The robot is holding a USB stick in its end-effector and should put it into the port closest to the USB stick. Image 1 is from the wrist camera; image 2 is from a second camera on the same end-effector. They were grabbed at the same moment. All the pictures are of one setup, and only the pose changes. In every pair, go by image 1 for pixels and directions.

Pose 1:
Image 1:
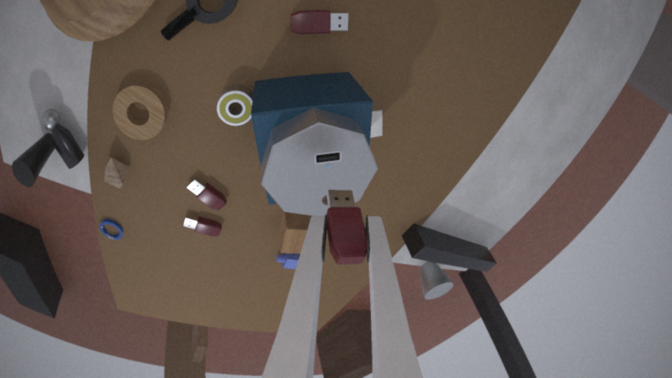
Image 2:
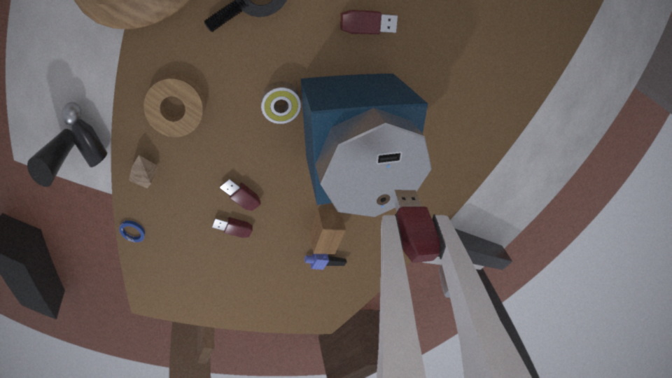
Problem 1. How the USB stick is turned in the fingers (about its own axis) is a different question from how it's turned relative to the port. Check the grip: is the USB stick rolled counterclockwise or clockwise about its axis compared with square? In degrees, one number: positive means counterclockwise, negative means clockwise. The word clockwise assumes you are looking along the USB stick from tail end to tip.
-11.6

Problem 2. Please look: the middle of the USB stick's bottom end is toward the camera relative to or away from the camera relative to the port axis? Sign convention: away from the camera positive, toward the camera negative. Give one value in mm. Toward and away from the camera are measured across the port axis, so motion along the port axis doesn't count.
8.5

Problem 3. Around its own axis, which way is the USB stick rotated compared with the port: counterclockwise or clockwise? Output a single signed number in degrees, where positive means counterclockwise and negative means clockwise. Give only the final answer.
-9.1

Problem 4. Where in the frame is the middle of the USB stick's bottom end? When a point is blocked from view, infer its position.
x=339, y=192

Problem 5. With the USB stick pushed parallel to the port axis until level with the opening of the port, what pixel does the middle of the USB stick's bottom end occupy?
x=331, y=169

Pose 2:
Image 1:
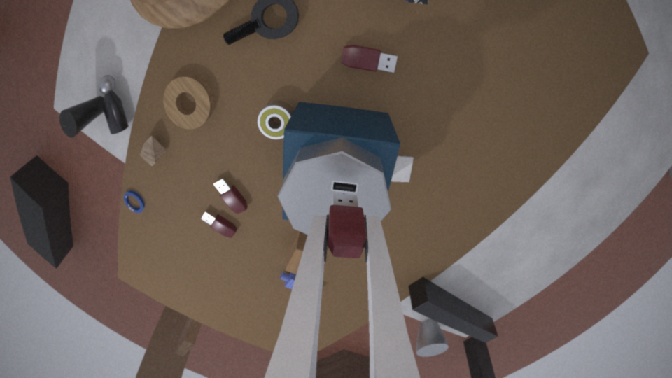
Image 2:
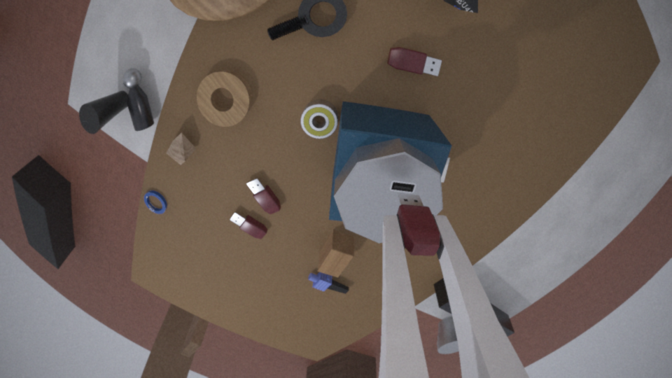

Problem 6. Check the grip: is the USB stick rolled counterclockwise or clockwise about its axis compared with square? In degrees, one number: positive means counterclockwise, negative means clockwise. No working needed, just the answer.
-7.5

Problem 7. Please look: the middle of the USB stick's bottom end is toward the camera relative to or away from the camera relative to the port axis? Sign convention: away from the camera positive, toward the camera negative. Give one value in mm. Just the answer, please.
-1.7

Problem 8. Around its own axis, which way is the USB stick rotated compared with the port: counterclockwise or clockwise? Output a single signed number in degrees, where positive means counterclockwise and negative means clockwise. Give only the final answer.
-0.2

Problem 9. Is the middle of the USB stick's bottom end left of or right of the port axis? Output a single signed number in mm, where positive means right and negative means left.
0.1

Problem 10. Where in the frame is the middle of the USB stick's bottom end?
x=344, y=197

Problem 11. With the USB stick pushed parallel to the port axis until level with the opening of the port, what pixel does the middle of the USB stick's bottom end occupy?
x=344, y=184

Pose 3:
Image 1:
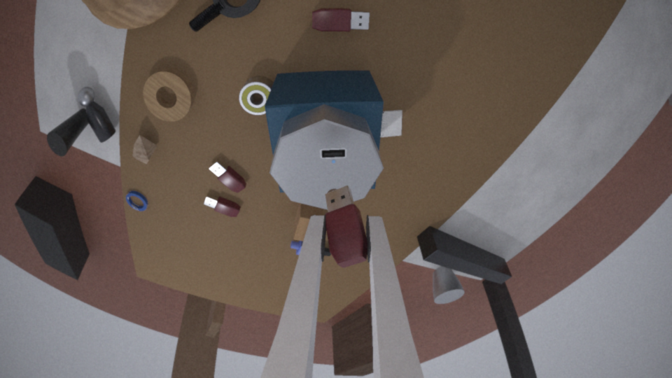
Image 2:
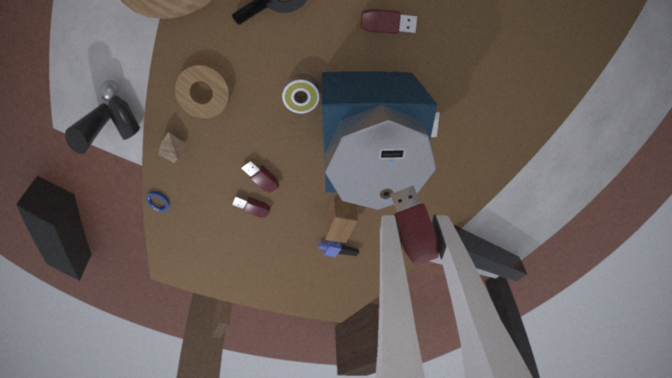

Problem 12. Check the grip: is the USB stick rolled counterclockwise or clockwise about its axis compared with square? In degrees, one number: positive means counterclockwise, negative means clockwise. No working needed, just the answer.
22.6

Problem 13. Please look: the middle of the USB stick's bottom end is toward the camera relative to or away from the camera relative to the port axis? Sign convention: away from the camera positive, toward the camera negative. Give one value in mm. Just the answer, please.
5.2

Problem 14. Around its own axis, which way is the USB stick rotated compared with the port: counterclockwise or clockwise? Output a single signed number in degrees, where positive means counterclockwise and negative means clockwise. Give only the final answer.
24.4

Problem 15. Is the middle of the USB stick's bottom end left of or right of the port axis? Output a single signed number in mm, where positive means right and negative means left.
0.9

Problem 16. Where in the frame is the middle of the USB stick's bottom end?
x=337, y=191

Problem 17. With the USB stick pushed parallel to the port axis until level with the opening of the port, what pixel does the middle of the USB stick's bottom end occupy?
x=335, y=161

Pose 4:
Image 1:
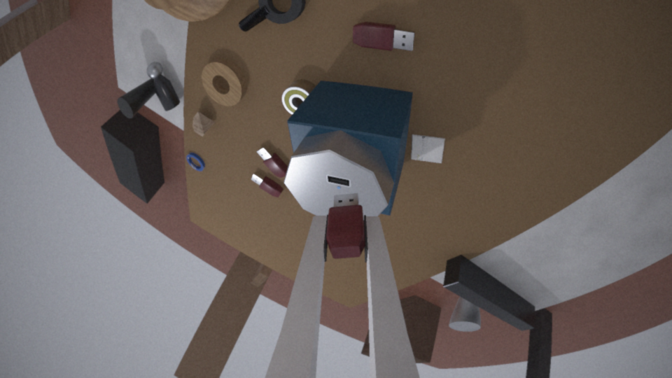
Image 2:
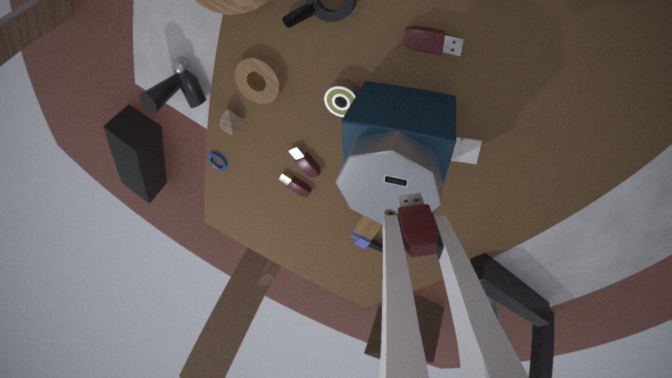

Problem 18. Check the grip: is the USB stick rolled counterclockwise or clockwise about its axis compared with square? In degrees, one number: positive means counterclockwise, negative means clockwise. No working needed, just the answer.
7.8

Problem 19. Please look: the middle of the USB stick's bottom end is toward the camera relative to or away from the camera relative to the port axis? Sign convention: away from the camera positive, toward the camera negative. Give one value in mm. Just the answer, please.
-7.2

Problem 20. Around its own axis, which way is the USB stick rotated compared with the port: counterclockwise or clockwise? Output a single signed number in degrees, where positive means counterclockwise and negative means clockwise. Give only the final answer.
7.8

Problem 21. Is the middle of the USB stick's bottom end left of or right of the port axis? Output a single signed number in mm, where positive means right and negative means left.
7.3

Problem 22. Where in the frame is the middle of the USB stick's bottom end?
x=346, y=197

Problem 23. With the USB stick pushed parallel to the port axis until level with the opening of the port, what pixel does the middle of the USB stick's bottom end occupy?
x=354, y=178

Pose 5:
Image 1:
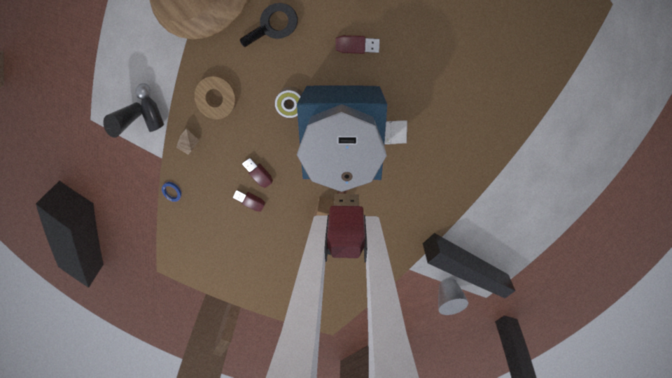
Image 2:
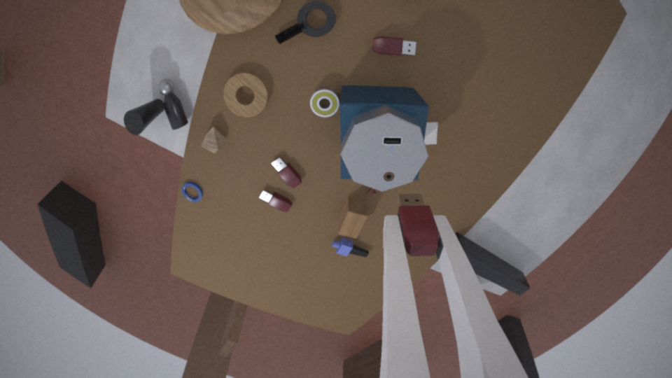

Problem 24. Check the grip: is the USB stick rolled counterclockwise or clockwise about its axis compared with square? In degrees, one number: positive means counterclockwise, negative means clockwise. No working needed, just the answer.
0.0

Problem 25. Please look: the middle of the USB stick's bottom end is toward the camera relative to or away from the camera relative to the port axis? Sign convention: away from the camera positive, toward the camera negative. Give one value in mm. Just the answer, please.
0.0

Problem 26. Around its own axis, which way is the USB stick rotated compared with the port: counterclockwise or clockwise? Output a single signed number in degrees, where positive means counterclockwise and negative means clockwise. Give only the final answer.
0.0

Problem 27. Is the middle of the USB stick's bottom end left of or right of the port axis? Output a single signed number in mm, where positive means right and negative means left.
0.0

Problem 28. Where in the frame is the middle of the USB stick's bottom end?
x=346, y=197

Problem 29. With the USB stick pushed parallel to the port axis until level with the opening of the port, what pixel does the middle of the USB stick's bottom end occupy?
x=347, y=140

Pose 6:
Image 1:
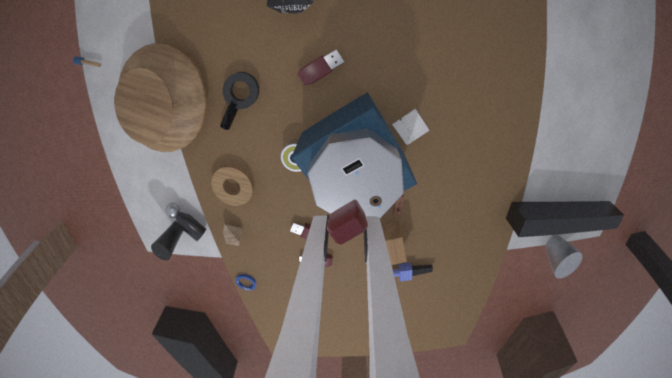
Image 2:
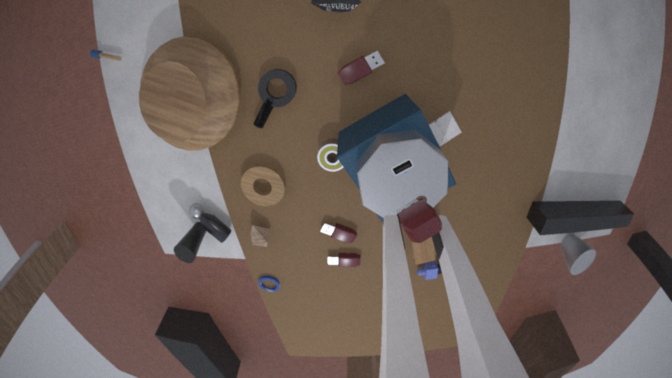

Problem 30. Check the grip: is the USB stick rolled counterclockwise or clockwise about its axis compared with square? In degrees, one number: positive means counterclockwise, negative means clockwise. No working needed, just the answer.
31.9

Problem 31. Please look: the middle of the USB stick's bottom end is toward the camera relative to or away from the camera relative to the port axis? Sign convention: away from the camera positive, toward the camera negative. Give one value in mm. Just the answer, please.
3.6

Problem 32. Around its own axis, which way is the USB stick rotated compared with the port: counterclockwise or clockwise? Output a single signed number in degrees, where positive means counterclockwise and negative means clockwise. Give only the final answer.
-0.8

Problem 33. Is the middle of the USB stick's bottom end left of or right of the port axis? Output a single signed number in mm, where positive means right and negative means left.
-3.7

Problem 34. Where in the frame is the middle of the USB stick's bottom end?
x=346, y=208

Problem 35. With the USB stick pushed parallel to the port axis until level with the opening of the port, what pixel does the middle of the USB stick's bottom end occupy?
x=346, y=172
